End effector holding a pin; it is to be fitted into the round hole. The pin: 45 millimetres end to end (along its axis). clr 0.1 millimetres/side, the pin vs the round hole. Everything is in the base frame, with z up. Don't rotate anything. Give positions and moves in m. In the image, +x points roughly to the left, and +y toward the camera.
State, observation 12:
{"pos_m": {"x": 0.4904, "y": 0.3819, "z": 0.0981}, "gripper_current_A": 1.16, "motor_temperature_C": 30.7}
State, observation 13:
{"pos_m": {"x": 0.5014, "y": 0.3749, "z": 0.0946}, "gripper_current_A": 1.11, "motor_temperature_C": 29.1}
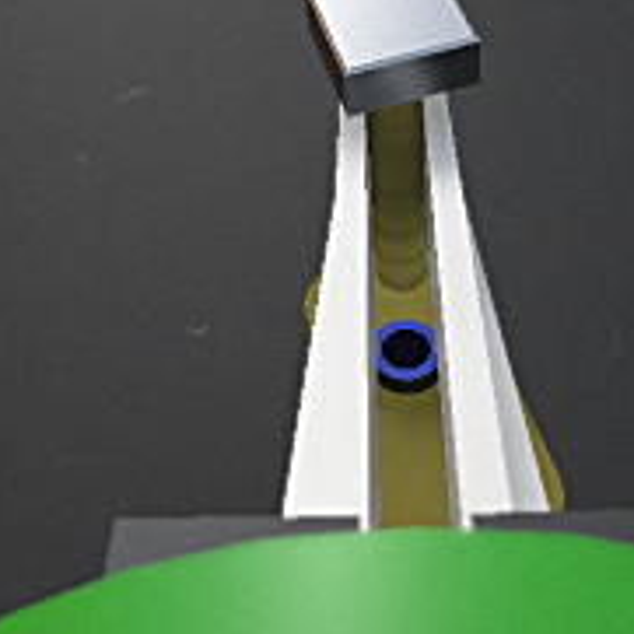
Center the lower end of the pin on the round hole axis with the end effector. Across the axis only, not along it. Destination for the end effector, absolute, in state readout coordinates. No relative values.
{"x": 0.5014, "y": 0.3749, "z": 0.0946}

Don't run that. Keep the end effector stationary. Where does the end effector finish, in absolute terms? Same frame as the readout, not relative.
{"x": 0.5014, "y": 0.3749, "z": 0.0946}

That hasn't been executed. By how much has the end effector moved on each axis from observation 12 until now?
{"x": 0.0110, "y": -0.0070, "z": -0.0035}
